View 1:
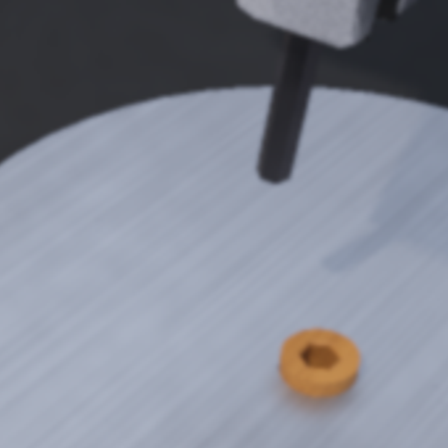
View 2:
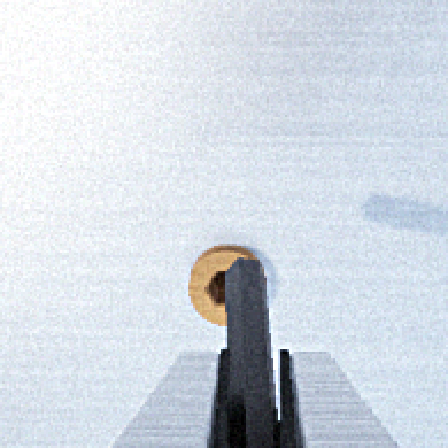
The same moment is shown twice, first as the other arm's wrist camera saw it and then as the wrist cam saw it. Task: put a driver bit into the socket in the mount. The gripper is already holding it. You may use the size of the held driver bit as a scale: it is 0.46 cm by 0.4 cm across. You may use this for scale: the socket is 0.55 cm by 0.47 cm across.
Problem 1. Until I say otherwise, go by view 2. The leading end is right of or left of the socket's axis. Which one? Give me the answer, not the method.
Right
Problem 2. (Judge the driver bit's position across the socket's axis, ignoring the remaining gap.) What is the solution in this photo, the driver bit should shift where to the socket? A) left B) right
A
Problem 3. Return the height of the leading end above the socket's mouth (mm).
22
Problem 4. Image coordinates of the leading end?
(245, 273)
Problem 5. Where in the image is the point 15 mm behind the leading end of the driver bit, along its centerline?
(249, 355)
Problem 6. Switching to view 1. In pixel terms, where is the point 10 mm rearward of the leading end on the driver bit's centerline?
(288, 104)
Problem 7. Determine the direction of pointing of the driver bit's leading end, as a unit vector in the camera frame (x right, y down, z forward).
[-0.12, 0.64, 0.76]
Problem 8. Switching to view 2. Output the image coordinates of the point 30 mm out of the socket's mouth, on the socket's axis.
(218, 412)
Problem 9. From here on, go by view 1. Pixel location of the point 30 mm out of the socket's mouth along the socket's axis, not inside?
(347, 158)
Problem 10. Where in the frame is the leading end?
(272, 175)
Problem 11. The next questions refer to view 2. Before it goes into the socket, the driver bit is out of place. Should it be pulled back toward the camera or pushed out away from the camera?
Pushed out
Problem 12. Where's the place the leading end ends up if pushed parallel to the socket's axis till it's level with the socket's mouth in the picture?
(246, 207)
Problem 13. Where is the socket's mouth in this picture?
(227, 289)
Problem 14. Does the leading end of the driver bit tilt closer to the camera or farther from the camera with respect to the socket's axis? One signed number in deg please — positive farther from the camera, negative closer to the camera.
-7
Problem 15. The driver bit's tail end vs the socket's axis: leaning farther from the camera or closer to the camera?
Farther
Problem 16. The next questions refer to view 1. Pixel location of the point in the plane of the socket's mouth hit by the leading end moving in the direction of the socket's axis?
(262, 309)
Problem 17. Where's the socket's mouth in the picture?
(320, 355)
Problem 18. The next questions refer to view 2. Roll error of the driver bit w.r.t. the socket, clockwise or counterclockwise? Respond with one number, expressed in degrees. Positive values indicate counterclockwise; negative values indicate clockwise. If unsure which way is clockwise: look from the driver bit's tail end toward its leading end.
-12
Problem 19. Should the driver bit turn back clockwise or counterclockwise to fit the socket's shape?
counterclockwise
